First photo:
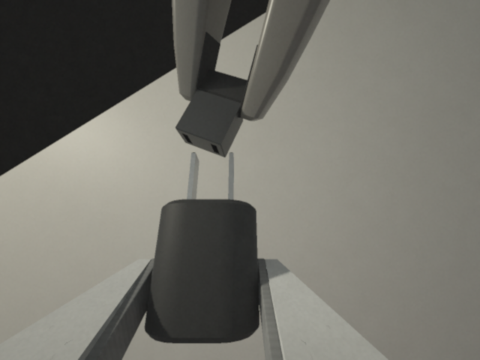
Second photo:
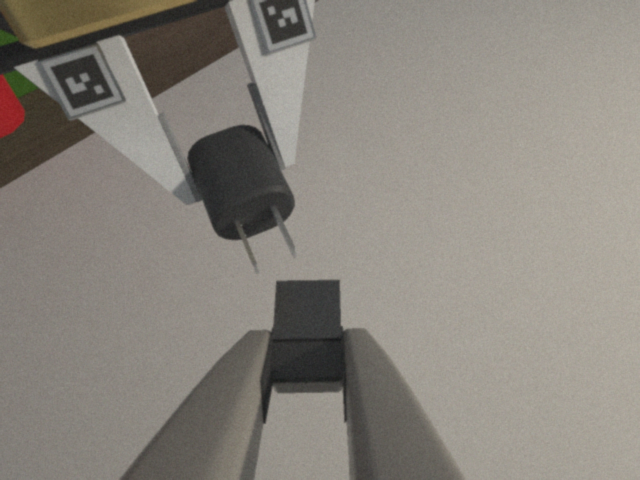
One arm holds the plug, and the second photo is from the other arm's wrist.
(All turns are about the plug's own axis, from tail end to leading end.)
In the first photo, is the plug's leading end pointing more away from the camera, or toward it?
Away
